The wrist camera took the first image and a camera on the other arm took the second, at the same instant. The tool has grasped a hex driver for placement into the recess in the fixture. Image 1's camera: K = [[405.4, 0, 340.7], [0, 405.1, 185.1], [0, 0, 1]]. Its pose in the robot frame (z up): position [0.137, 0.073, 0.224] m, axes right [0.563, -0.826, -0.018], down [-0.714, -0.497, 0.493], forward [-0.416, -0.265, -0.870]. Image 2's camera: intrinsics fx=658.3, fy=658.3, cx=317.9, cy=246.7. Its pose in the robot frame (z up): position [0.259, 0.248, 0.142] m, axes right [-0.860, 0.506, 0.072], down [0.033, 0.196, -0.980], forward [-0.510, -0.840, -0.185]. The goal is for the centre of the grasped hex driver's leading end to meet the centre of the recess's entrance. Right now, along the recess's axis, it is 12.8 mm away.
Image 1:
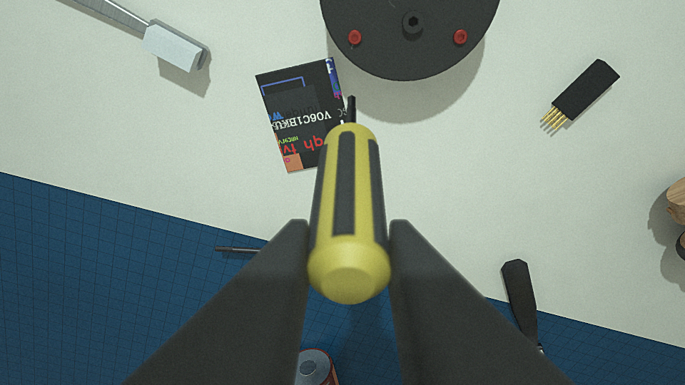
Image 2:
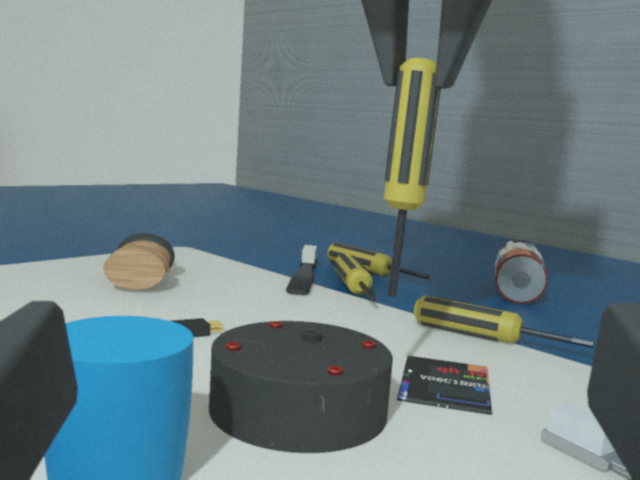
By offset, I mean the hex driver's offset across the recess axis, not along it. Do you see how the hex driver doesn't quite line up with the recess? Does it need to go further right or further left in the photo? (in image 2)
It needs to go further left.
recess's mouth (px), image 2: x=311, y=331
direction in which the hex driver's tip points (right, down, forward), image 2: [-0.11, 0.99, 0.13]
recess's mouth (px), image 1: x=413, y=22
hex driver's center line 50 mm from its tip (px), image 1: x=350, y=167
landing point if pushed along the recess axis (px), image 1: x=351, y=89
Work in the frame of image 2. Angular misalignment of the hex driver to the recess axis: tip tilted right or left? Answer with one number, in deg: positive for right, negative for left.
-2
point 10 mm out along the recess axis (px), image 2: x=313, y=306
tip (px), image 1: x=351, y=99
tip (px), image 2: x=391, y=296
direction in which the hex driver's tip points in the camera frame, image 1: [0.03, -0.55, 0.83]
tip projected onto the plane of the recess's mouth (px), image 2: x=388, y=326
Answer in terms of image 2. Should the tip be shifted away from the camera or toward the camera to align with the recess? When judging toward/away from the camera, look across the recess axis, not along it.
toward
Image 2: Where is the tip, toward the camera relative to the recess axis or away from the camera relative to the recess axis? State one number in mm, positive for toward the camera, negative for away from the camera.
-15.4
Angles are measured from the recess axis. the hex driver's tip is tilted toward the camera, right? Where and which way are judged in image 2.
yes
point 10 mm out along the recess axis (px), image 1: x=417, y=26
